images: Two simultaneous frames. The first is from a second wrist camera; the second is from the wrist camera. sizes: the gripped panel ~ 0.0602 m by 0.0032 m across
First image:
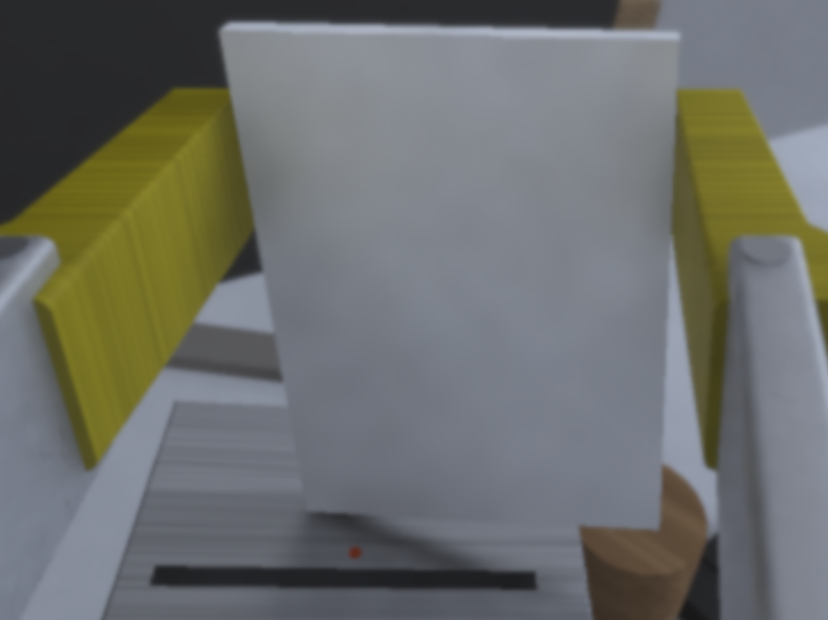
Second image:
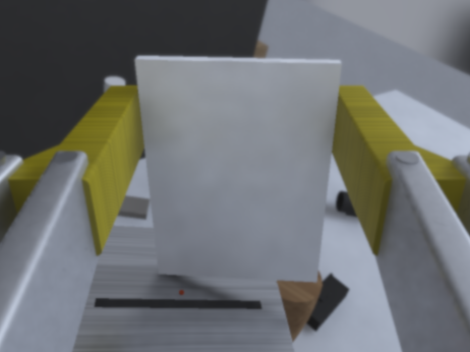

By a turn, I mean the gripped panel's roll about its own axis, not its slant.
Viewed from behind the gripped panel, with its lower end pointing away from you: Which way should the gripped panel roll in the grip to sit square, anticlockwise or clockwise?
anticlockwise
